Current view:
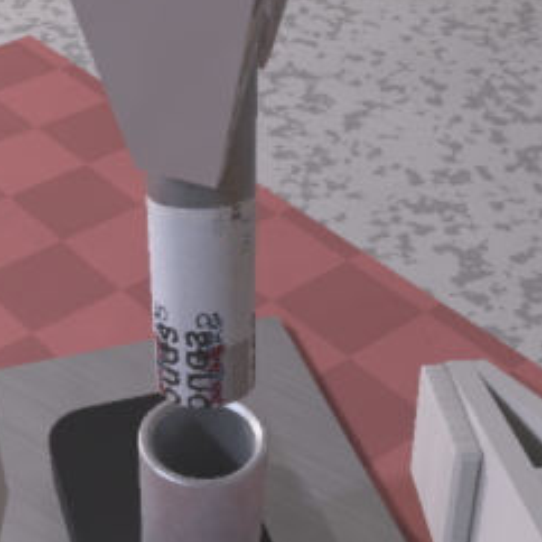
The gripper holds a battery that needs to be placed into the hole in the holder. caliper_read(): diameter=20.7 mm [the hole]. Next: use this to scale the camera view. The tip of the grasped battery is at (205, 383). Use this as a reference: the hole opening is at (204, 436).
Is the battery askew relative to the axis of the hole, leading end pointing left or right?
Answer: right
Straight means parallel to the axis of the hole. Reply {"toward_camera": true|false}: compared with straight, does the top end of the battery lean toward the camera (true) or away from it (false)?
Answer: {"toward_camera": false}
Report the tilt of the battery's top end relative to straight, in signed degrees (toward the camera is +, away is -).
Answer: -14°
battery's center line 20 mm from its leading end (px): (203, 285)
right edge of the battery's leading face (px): (254, 383)
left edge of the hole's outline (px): (152, 434)
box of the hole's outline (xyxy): [152, 399, 256, 475]
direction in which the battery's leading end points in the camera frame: [0.04, 0.84, 0.54]
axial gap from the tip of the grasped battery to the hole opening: 14 mm
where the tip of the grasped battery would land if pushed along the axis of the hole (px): (203, 437)
